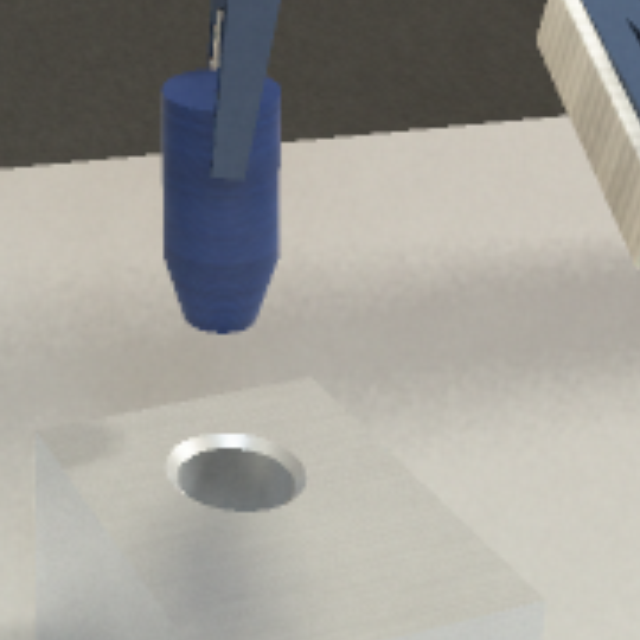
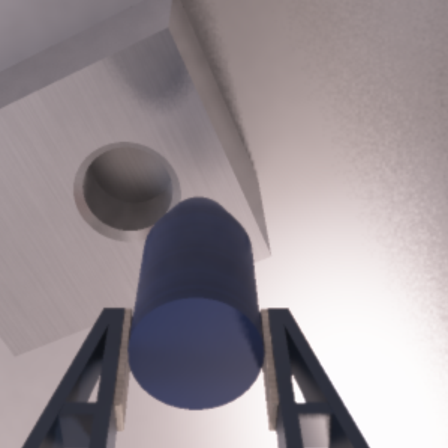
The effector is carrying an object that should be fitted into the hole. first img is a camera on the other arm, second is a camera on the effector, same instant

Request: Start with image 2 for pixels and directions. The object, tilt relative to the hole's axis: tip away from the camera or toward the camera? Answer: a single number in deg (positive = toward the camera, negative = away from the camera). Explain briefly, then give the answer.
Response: Tip at [198, 227]
30 mm back along its center line: [196, 302]
If it were straight, that would be at [198, 305]
The difference has a component of 3.3 px toward the camera
At about 4.8 px/mm, that's 3.3 / 4.8 = 0.7 mm
Its back end leans asin(0.7 / 30) = 1° that way, so its tip points away from the camera
=> -1
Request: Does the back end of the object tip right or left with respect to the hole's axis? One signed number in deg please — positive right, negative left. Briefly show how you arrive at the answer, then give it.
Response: Tip at [198, 227]
30 mm back along its center line: [196, 302]
If it were straight, that would be at [198, 305]
The difference has a component of 2.4 px left
At about 5.65 px/mm, that's 2.4 / 5.65 = 0.4 mm
Its back end leans asin(0.4 / 30) = 1° that way, so its tip points right
=> -1
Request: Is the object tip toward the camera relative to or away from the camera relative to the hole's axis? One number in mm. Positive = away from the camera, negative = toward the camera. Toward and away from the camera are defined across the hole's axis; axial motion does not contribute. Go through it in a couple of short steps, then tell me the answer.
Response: Image 2: tip at [198, 227], hole at [127, 194]
Image 1: tip at [219, 315], hole at [235, 470]
Let g be the gap along the axis, d the offset away from image 2's camera, and s the offset to the right in image 2
s ≈ 16.6 mm
In image 2 it looks 3.8 mm out along the axis: 0.42 g + 0.9 d - 0.1 s = 3.8
In image 1 it looks 28.4 mm out along the axis: 0.84 g - 0.02 d + 0.54 s = 28.4
Solving: g = 23.0 mm, d = -4.7 mm
=> -4.7
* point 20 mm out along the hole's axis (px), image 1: [239, 375]
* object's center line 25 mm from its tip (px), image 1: [220, 196]
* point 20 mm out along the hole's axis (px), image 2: [120, 232]
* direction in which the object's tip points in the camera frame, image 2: [0.01, -0.53, 0.85]
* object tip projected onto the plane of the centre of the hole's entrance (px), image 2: [198, 182]
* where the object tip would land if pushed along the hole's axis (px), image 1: [216, 421]
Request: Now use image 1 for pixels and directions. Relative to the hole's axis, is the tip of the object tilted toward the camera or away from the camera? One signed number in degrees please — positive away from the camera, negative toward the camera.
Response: 1
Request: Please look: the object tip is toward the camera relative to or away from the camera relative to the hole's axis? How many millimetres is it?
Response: away, 16.8 mm
